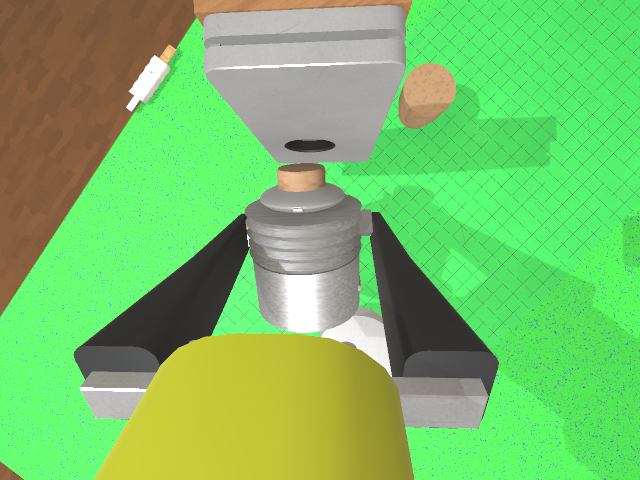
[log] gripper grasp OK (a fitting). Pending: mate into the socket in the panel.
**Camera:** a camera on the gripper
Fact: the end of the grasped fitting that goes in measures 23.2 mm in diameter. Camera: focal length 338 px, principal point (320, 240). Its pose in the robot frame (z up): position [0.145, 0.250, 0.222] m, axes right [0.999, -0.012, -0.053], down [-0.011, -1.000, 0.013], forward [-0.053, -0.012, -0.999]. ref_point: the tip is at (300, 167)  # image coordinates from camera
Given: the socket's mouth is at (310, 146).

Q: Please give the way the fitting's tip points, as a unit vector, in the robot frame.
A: [-0.01, 0.93, 0.38]

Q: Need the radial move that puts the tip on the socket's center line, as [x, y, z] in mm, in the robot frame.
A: [3.7, 0.0, -10.4]

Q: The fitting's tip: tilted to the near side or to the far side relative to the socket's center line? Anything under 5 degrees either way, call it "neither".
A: near side

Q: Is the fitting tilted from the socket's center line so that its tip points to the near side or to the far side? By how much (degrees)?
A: near side, 21.9 degrees

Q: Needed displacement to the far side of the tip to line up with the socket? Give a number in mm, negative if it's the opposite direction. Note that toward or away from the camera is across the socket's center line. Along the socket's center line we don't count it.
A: +10
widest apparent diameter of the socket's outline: 47 px
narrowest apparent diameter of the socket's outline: 13 px
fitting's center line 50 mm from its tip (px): (306, 261)
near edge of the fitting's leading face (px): (301, 171)
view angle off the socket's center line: 75.2 degrees
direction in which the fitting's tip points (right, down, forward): [-0.04, -0.92, -0.39]
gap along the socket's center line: 13 mm
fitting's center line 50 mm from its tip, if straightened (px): (302, 272)
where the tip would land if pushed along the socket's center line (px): (300, 140)
